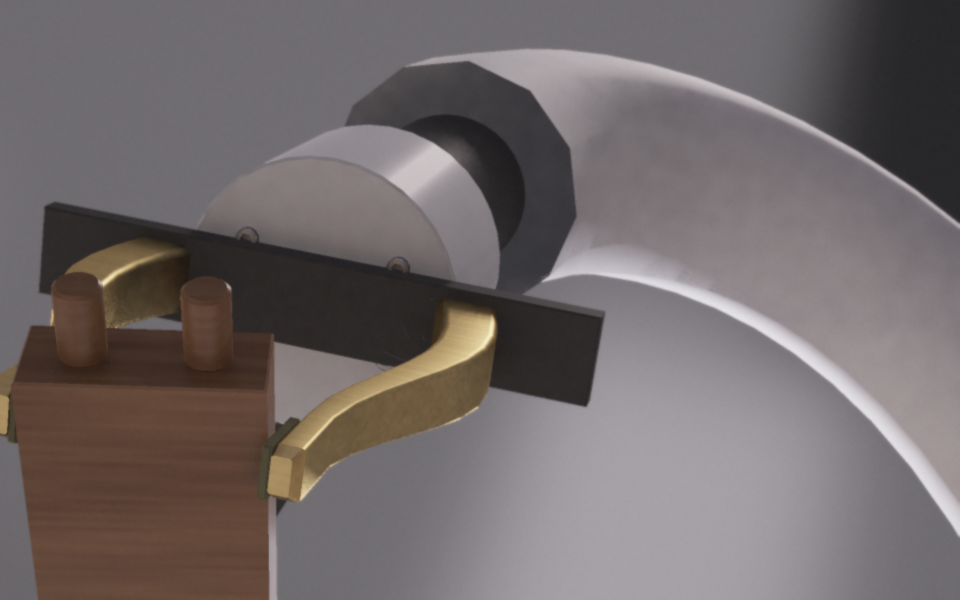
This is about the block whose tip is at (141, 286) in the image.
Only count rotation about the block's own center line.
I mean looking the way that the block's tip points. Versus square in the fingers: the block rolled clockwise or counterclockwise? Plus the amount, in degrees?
Clockwise, 16 deg
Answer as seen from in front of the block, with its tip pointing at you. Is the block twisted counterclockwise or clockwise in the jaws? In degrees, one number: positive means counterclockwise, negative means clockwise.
16
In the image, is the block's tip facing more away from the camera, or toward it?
Toward
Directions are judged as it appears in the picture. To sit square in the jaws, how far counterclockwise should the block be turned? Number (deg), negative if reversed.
-16
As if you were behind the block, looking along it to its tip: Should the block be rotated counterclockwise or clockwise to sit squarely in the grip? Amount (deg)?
Counterclockwise, 16 deg
